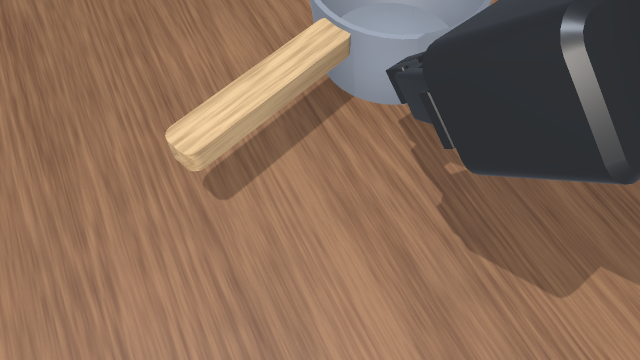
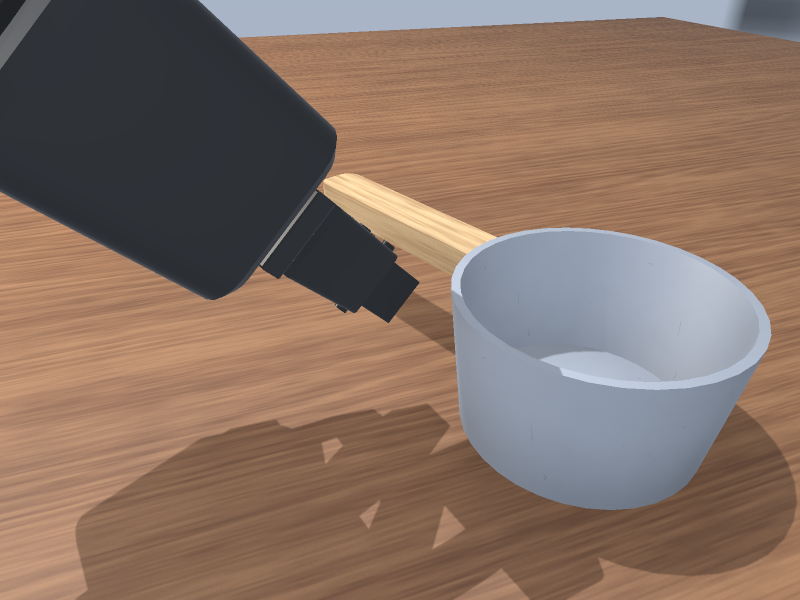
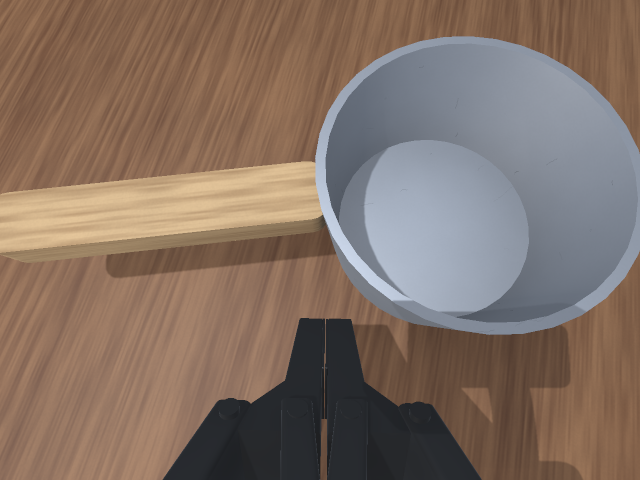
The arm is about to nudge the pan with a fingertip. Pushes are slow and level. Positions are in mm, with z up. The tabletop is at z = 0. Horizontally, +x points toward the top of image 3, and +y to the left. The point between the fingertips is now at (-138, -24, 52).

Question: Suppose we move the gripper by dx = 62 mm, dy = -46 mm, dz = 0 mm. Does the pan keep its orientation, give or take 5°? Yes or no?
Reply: Yes

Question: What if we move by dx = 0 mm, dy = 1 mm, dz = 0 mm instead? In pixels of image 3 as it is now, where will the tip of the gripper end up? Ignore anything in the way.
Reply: (322, 343)

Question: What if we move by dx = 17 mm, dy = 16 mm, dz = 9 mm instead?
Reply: (273, 286)
